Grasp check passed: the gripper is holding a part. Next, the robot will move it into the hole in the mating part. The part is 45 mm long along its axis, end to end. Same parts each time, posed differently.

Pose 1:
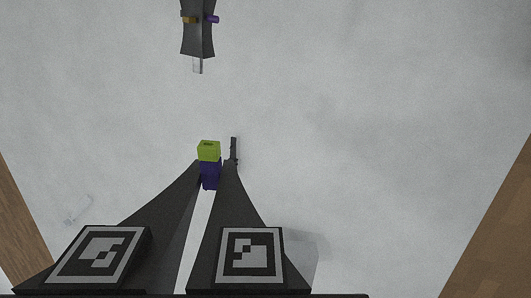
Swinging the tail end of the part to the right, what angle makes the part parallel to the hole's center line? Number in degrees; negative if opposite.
-7

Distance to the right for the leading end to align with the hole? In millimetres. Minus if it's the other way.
1
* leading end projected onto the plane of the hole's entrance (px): (206, 146)
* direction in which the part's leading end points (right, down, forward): [-0.14, 0.86, 0.50]

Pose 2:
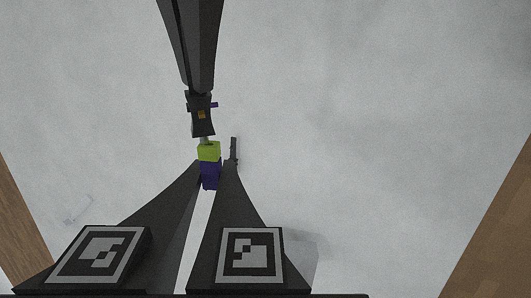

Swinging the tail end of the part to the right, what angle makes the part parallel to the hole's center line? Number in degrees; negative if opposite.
0

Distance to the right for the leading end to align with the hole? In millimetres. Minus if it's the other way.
2
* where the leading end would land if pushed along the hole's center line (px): (204, 143)
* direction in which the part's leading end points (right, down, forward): [-0.04, 0.81, 0.59]
